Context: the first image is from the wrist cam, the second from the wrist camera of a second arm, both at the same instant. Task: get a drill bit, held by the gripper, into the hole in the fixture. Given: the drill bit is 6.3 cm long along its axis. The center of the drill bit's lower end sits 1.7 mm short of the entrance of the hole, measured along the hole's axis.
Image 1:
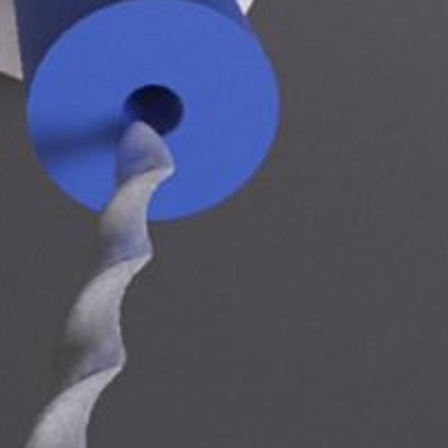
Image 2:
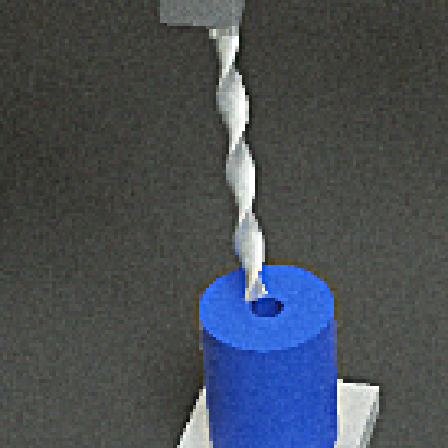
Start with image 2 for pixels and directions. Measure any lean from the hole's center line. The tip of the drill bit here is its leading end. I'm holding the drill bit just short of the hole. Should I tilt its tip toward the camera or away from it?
Away from the camera.
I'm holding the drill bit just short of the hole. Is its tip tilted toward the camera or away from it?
Toward the camera.
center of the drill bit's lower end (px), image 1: (150, 143)
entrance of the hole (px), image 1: (152, 112)
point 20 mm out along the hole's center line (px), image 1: (209, 298)
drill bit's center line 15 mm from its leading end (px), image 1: (110, 279)
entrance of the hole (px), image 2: (266, 306)
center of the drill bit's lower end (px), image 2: (254, 296)
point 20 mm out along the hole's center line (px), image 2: (259, 182)
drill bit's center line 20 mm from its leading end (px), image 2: (237, 149)
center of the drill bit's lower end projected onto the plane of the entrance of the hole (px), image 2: (255, 306)
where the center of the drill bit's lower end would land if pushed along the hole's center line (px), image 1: (146, 130)
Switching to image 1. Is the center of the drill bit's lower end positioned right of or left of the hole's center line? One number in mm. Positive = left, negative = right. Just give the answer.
0.7
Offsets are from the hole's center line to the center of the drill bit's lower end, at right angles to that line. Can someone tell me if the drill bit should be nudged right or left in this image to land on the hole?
It should be nudged right.
